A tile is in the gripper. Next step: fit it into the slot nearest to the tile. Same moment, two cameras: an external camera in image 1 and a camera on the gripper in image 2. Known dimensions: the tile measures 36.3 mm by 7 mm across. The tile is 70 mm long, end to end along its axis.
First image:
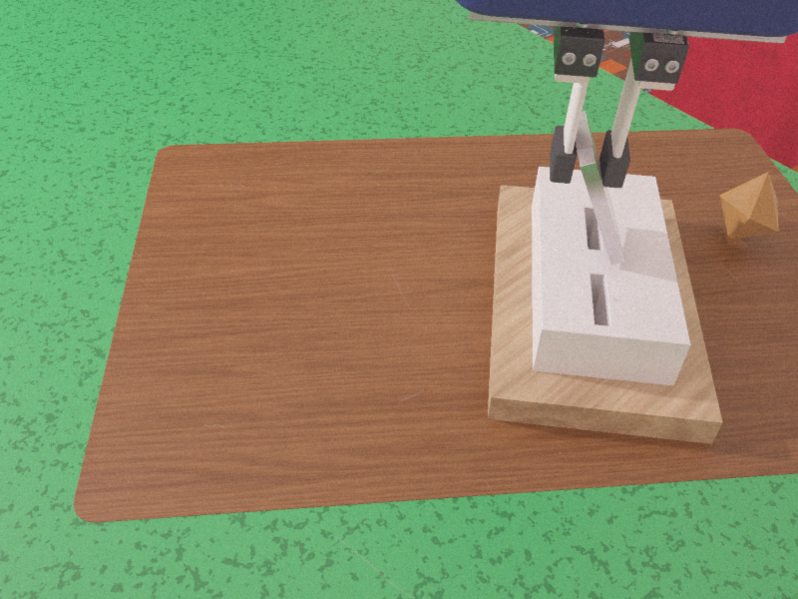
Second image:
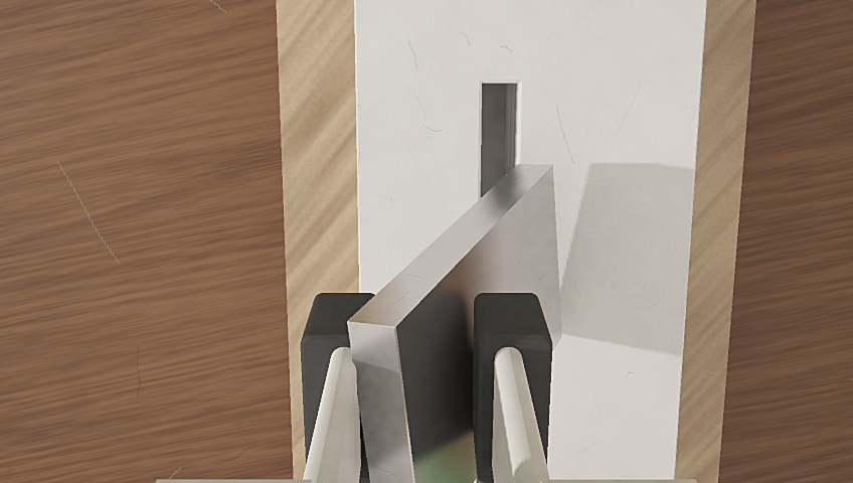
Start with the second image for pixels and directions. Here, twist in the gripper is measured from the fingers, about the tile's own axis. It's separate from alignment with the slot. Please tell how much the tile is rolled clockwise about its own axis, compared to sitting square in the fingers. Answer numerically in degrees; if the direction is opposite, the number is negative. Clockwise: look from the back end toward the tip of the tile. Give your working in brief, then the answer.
Across its tip, its midline runs from (524, 251) to (558, 253)
Square in the fingers, that would run from (524, 249) to (557, 255)
So it's rolled about 6° anticlockwise
=> -6
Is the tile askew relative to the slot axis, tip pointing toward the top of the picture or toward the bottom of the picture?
up
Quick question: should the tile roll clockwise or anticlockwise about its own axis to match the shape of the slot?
clockwise
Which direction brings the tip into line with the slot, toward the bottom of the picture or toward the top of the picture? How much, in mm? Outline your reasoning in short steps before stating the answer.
Tip at (540, 252), slot at (498, 175)
Gap along the axis ≈ 5.7 mm
Pushed straight in, it lands at (537, 245)
Its miss has a component of 70.0 px toward the bottom of the picture
Scale that way ≈ 4.86 px/mm
Offset = 70.0 / 4.86 = 14.4 mm
=> 14.4 mm up
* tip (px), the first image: (612, 237)
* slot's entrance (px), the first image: (593, 227)
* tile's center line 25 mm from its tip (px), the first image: (602, 204)
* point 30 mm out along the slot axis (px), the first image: (604, 181)
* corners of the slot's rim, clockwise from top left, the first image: (584, 206), (597, 207), (602, 249), (588, 248)
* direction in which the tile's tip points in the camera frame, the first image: [0.39, 0.59, 0.71]
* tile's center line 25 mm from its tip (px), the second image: (499, 305)
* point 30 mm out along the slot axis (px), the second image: (512, 203)
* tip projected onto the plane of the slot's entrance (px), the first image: (610, 245)
